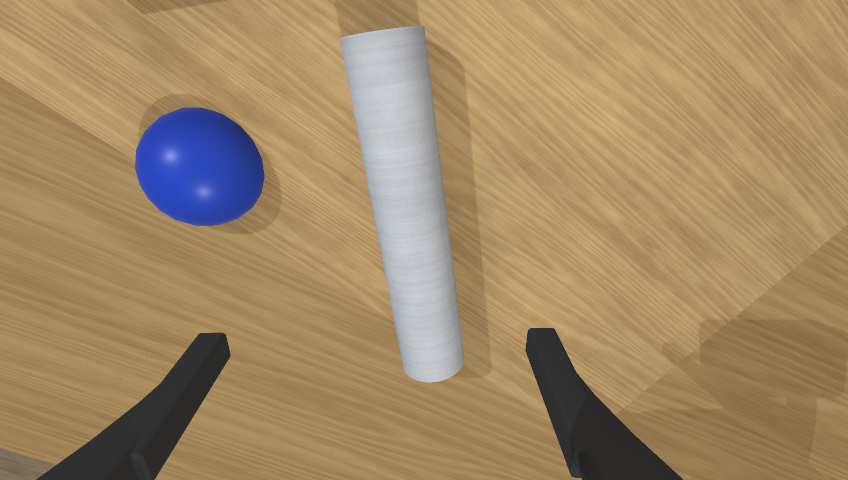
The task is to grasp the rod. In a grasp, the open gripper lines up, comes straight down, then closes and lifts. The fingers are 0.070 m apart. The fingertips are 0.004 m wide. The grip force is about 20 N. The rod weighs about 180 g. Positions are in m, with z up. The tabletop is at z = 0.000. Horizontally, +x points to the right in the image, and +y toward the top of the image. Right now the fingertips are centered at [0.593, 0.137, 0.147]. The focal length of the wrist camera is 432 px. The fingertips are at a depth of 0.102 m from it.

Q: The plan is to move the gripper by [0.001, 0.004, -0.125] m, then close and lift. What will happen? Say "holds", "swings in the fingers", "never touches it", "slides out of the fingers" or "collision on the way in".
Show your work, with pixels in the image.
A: Open fingertips: [329, 181] and [470, 179]
Their height above the table: 0.022 m
Way in: clear.
The fingers overlap it by 0.016 m from their tips.
Width at the pads: 0.038 m
Once gripped, the pads press on it about 15° from head-on.
Weight: about 180 g
Center of mass: [411, 222], 0.024 m horizontally from the middle of where it's gripped
The pads can hold that.
Answer: holds

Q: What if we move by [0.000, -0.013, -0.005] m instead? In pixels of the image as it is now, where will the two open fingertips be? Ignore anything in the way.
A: [245, 373] and [516, 369]

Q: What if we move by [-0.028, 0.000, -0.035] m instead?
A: [181, 275] and [408, 272]

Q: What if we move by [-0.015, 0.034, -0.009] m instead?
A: [150, 192] and [465, 189]
